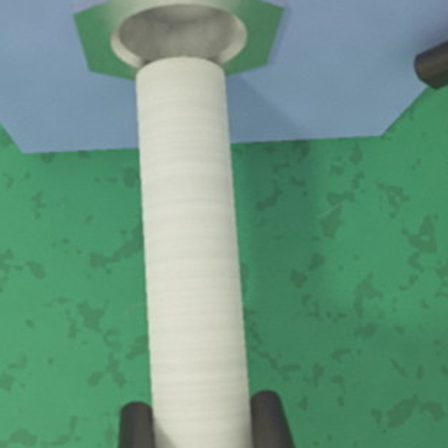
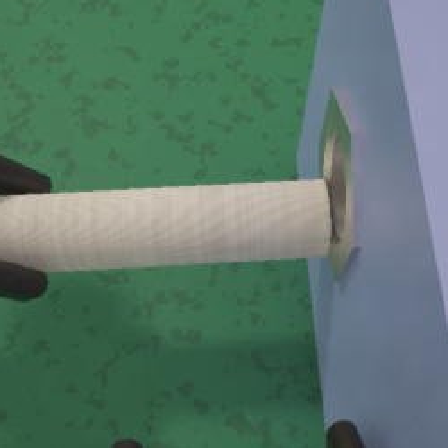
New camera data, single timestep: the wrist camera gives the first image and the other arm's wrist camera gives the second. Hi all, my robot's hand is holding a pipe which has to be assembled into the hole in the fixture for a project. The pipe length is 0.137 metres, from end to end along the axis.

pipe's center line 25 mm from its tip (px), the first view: (187, 186)
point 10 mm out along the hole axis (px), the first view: (182, 89)
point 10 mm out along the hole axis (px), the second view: (290, 190)
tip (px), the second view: (323, 218)
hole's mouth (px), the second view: (333, 188)
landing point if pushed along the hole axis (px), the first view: (180, 77)
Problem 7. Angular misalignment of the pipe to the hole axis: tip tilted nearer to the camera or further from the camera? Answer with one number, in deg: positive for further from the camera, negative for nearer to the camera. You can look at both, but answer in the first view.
0
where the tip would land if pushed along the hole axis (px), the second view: (324, 218)
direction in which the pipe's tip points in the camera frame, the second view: [1.00, -0.06, 0.03]
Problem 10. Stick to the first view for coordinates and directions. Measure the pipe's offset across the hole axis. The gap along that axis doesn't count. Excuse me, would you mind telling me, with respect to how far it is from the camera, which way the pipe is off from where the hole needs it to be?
Too far from the camera
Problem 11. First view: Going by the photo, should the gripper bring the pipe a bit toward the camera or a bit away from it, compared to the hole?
A bit toward the camera, 15.6 mm.
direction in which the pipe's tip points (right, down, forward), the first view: [-0.07, -0.98, 0.17]
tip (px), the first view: (180, 78)
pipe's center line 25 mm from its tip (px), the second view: (226, 223)
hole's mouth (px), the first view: (179, 42)
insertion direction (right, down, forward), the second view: [1.00, -0.06, 0.04]
